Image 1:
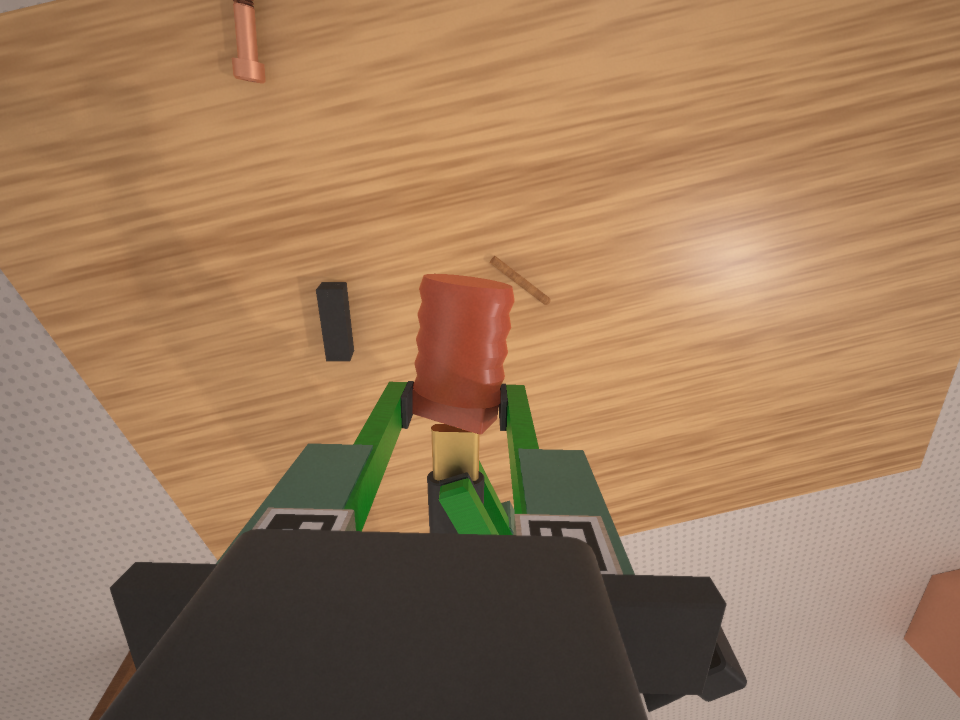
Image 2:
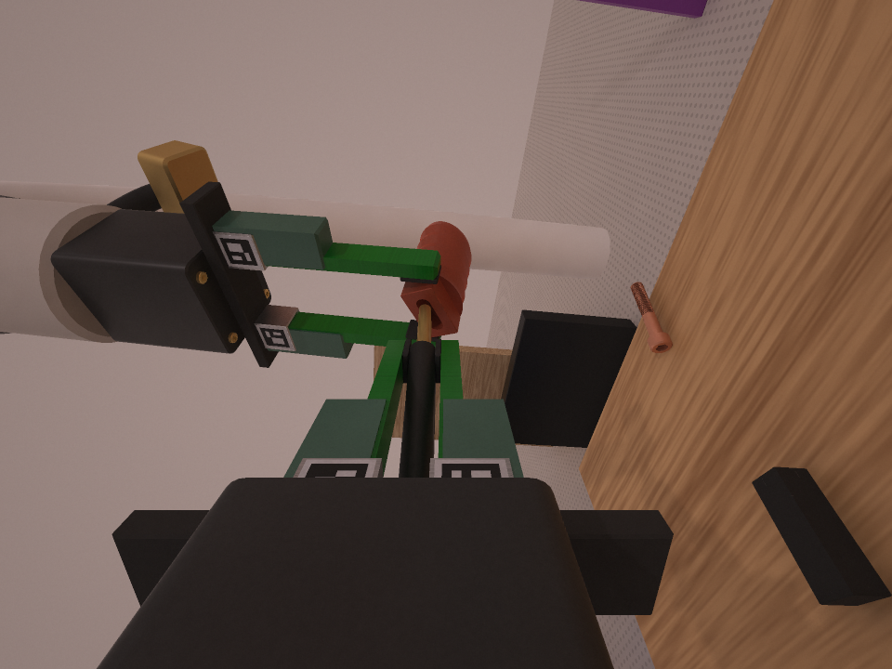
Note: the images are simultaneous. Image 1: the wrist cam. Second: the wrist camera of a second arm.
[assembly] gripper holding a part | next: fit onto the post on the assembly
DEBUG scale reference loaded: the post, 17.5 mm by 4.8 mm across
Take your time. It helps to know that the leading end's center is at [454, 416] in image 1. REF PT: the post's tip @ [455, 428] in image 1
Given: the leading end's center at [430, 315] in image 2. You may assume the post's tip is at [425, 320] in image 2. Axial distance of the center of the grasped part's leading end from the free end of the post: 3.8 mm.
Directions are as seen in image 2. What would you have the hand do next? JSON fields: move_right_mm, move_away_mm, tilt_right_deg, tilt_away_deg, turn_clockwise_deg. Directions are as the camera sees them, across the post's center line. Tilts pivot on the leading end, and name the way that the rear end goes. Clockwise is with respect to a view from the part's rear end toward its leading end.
{"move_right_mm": -1.7, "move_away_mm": -0.3, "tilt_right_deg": -9, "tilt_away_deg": 5, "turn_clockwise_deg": -24}
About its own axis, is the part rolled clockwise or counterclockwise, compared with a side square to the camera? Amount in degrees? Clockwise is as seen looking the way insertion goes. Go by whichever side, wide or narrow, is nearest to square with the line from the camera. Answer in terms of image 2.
35° clockwise
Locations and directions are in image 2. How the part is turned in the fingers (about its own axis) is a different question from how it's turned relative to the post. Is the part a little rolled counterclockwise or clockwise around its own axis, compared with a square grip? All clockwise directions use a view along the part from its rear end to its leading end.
clockwise
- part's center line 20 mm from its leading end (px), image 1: [459, 364]
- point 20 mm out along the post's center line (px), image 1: [455, 379]
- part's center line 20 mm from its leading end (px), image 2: [437, 284]
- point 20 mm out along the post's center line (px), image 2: [427, 290]
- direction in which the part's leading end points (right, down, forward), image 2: [-0.15, 0.75, -0.65]
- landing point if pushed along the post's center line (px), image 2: [429, 321]
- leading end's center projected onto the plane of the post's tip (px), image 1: [454, 425]
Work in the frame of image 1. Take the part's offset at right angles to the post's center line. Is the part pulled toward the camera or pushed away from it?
pushed
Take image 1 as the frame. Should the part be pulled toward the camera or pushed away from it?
pulled
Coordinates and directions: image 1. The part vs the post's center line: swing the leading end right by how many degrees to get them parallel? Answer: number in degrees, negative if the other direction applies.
+5
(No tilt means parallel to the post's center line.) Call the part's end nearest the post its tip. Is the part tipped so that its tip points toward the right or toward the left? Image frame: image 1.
Its tip points toward the left.
